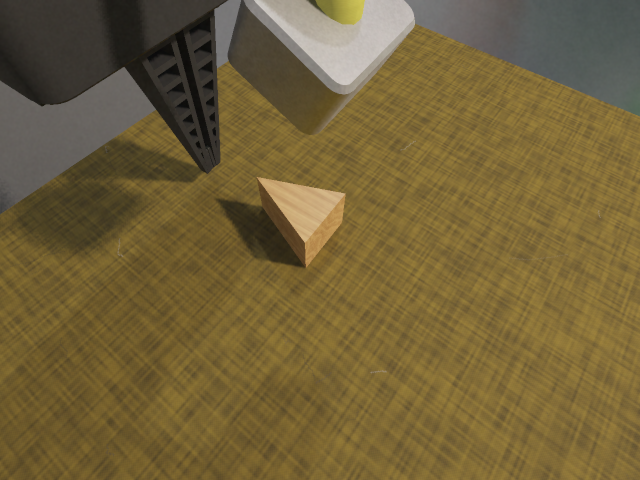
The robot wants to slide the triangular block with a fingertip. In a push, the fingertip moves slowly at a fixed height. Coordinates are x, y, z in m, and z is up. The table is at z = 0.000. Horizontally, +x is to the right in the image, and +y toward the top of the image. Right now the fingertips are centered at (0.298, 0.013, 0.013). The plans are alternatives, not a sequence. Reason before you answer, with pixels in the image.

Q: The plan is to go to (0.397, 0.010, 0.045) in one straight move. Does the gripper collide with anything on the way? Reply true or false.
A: Path of the gripper's tip: (210, 166) to (371, 134)
Height above the table: 0.013 m to 0.045 m
Nothing is in the way.
Answer: false

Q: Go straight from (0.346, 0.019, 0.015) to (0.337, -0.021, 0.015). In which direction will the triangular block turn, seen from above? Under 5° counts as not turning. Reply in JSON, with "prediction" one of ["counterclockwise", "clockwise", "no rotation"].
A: Center of mass: (302, 218)
Path: (286, 157) to (268, 206)
Looking along the push, its line passes 0.022 m right of the center of mass.
Pushing on the right turns it counterclockwise.
Answer: {"prediction": "counterclockwise"}

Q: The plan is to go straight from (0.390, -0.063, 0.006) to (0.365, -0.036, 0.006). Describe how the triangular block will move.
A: Center of mass: (302, 218)
Path: (358, 277) to (313, 236)
The line of the push goes through the center of mass.
That leaves almost no lever to turn it.
Answer: It slides along with almost no turn.

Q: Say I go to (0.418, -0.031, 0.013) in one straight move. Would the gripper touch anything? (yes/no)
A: Path of the gripper's tip: (210, 166) to (403, 224)
Height above the table: 0.013 m to 0.013 m
After 0.039 m, a finger hits the triangular block at (258, 177).
Answer: yes

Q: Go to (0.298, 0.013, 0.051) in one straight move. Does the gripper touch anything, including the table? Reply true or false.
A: Path of the gripper's tip: (210, 166) to (194, 118)
Height above the table: 0.013 m to 0.051 m
Nothing is in the way.
Answer: false

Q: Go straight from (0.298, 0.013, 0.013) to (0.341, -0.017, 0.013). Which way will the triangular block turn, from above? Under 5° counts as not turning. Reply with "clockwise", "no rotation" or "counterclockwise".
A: Center of mass: (302, 218)
Path: (210, 166) to (275, 204)
The line of the push goes through the center of mass.
That leaves almost no lever to turn it.
Answer: no rotation

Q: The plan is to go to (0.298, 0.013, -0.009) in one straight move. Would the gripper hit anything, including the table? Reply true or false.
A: Path of the gripper's tip: (210, 166) to (218, 187)
Height above the table: 0.013 m to -0.009 m
After 0.013 m, a finger hits the table at (217, 181).
Answer: true
